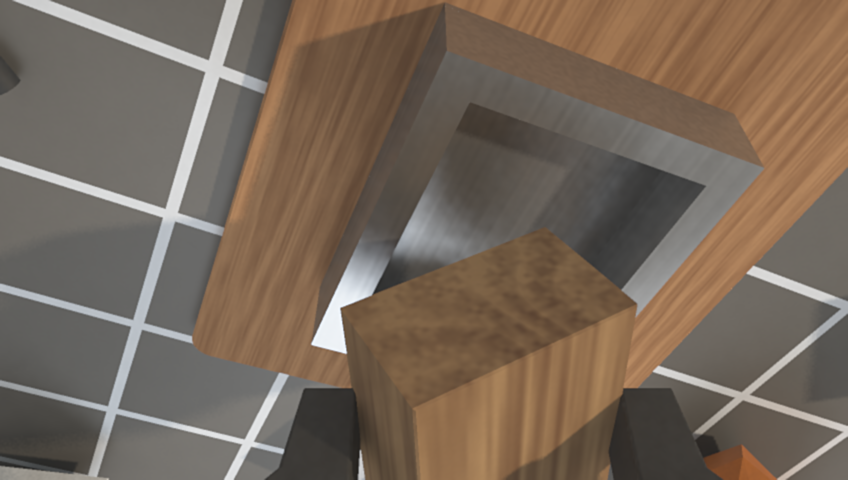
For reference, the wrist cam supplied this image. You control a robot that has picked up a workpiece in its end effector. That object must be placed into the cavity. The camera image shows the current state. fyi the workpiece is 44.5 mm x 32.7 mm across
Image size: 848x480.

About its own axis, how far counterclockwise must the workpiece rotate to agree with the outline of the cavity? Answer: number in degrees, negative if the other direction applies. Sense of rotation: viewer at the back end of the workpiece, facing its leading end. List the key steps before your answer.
Across its leading end, its midline runs from (355, 418) to (536, 335)
Matched to the cavity, that would run from (359, 385) to (528, 366)
So it's rolled about 23° counterclockwise
So: -23
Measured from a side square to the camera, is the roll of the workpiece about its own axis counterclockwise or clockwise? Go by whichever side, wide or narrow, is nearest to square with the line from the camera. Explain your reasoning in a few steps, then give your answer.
Across its leading end, its midline runs from (355, 418) to (536, 335)
Square to the camera, that would run from (368, 443) to (531, 308)
So it's rolled about 24° clockwise
So: clockwise
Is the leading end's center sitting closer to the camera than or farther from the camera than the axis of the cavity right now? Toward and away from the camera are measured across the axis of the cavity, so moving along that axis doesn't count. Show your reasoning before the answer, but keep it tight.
Leading end at (450, 374), cavity at (513, 265)
Gap along the axis ≈ 11.0 mm
Pushed straight in, it lands at (449, 321)
Its miss has a component of 51.5 px farther from the camera
Scale that way ≈ 4.35 px/mm
Offset = 51.5 / 4.35 = 11.8 mm
So: farther
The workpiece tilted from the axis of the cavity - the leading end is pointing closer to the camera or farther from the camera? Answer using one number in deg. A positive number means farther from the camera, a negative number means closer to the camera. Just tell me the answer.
2
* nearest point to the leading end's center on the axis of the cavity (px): (520, 318)
